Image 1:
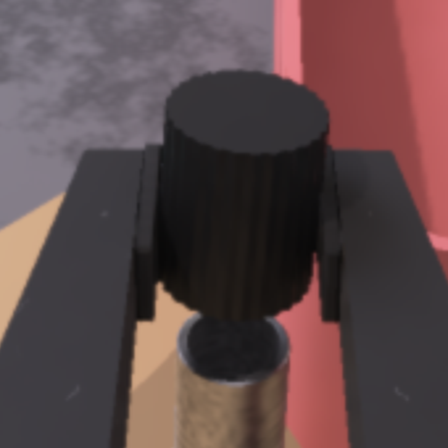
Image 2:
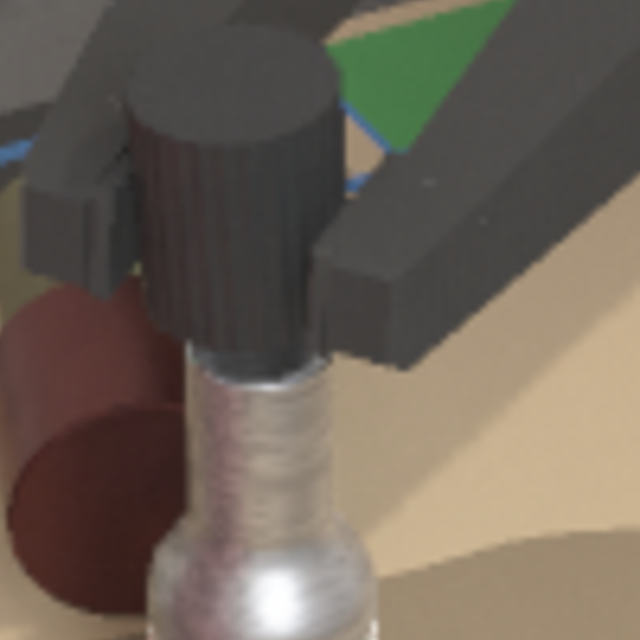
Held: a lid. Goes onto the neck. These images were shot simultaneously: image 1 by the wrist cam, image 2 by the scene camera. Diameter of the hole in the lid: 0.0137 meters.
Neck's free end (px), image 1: (233, 341)
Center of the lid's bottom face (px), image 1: (233, 269)
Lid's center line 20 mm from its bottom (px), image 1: (247, 111)
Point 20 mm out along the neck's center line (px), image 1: (240, 191)
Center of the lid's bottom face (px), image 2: (248, 291)
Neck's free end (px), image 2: (260, 343)
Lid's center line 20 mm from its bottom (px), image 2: (233, 86)
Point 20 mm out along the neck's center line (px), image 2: (258, 139)
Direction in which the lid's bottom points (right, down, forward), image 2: [0.06, 0.71, 0.70]
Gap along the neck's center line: 7.3 mm
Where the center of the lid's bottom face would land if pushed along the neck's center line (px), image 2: (249, 364)
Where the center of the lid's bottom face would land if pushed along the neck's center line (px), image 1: (231, 321)
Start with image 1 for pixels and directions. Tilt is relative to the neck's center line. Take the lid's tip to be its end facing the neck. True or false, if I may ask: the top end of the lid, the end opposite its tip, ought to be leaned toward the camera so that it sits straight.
True
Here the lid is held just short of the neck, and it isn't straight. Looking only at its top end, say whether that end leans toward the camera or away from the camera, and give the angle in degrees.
Away from the camera, 3°
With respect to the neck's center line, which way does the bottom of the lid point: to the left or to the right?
Left
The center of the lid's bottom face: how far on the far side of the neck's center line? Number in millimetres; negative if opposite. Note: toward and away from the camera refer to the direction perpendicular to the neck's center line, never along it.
3.1
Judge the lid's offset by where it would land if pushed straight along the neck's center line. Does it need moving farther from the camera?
No.
